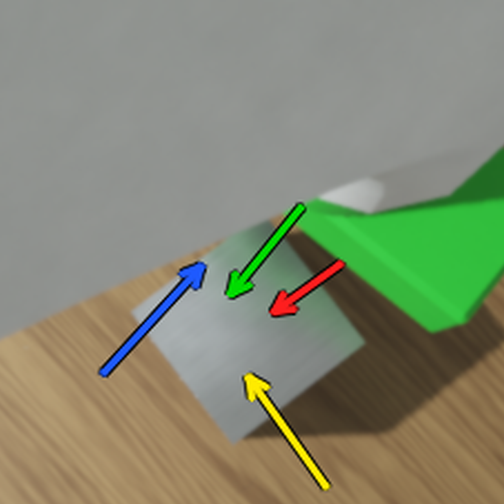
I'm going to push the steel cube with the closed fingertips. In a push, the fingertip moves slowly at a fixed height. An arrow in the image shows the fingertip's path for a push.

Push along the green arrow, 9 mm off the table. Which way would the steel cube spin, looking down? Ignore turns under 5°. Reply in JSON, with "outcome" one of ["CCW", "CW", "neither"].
{"outcome": "CCW"}

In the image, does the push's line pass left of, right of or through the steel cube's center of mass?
Left of it

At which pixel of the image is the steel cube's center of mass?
(244, 333)

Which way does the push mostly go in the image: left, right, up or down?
down

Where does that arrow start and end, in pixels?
From (301, 207) to (231, 293)
